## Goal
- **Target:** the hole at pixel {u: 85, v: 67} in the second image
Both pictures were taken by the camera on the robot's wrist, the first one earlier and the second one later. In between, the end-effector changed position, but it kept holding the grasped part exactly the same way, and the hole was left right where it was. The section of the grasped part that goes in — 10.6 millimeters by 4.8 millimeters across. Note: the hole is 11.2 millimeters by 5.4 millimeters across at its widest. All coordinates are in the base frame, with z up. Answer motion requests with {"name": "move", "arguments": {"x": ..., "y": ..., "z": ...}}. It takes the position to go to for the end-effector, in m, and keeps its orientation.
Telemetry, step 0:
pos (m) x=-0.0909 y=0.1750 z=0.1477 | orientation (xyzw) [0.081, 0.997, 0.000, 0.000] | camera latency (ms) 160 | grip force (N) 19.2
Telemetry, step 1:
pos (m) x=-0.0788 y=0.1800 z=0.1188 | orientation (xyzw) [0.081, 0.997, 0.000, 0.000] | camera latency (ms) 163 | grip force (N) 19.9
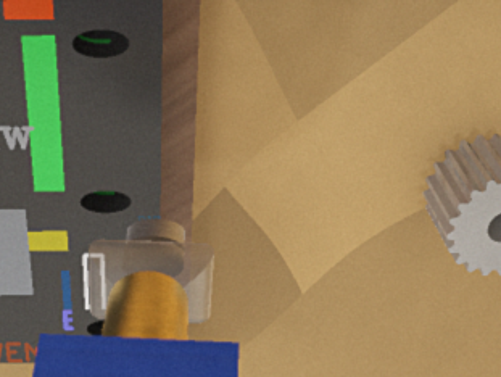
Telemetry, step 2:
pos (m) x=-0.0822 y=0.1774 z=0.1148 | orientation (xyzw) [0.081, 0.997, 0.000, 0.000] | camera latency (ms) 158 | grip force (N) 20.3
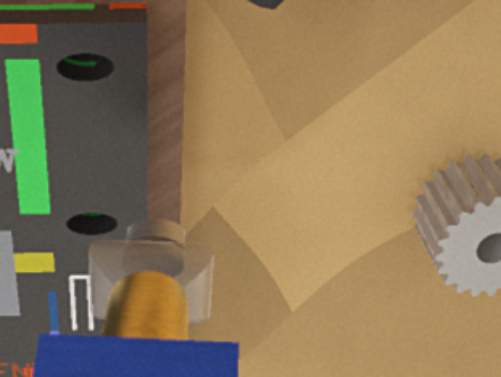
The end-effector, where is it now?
x=-0.0822 y=0.1774 z=0.1148
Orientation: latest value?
[0.081, 0.997, 0.000, 0.000]
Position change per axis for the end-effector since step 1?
x=-0.0034 y=-0.0026 z=-0.0040
